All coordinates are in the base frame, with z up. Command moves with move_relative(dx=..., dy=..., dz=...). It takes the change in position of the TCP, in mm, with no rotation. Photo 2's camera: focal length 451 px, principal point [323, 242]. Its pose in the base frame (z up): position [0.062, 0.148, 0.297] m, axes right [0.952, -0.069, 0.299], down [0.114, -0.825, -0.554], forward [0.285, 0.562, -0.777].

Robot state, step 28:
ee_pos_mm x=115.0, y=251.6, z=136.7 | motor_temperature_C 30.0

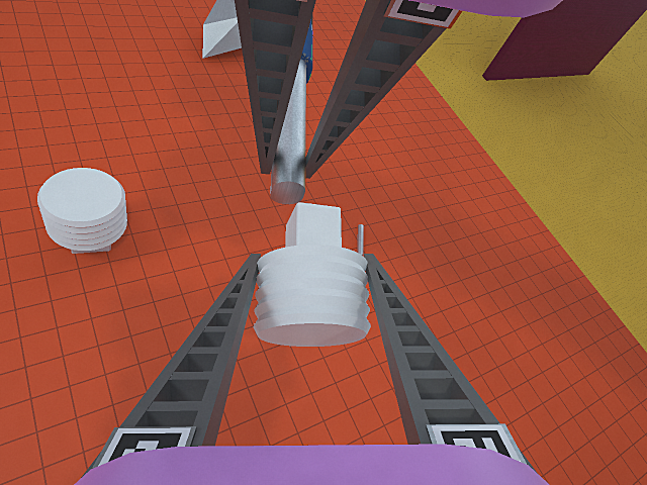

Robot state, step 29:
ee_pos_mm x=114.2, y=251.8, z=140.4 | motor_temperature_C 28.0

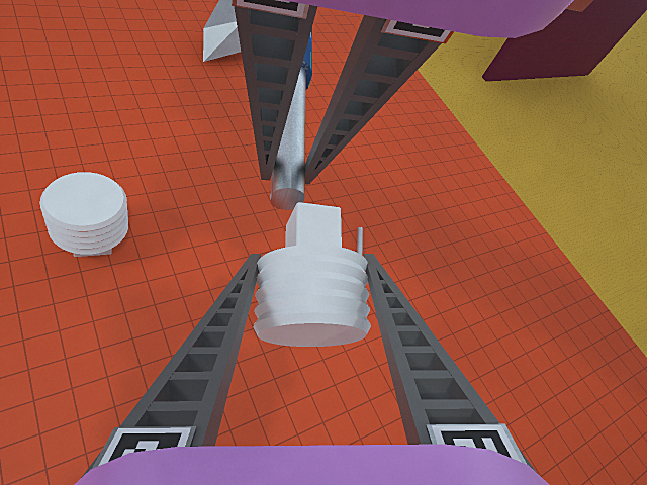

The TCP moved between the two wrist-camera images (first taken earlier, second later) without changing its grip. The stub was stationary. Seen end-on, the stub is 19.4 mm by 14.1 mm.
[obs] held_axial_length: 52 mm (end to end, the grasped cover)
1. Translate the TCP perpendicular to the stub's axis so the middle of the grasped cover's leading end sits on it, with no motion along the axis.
move_relative(dx=-12.1, dy=-0.7, dz=3.5)
